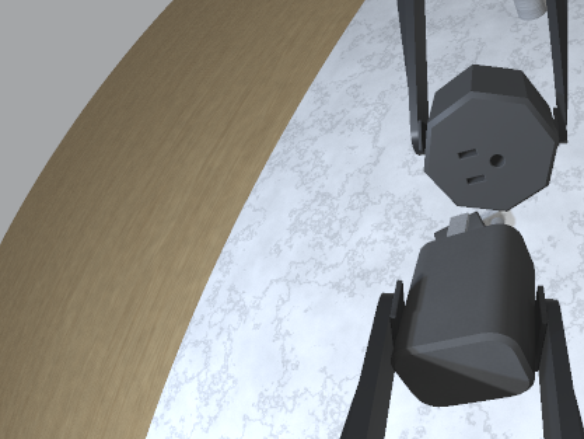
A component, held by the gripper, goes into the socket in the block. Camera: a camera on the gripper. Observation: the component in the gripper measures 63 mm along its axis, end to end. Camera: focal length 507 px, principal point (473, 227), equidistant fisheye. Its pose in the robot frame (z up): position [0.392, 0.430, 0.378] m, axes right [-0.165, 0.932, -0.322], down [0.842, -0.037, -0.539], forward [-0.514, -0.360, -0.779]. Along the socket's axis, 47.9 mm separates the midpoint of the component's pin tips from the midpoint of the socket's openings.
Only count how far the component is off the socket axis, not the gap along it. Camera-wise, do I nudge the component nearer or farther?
farther
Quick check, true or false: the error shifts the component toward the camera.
True
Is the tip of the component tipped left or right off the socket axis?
Right
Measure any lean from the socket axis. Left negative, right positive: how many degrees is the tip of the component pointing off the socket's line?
4°
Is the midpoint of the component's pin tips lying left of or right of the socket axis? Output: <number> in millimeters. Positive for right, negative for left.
-0.7
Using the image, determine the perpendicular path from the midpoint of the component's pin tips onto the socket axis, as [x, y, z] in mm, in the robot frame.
[0.8, 0.1, -2.4]
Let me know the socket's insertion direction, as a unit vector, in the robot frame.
[-0.91, -0.25, -0.32]
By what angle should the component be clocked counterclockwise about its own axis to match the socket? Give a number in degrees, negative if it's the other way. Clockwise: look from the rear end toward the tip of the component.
-6
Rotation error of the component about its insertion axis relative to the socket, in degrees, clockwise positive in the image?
-6
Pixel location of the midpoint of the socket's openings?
(483, 164)
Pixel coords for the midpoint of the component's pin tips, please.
(481, 226)
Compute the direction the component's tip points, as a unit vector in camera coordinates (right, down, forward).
[0.09, -0.58, 0.81]
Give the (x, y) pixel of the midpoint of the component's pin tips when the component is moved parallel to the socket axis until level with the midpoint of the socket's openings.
(482, 159)
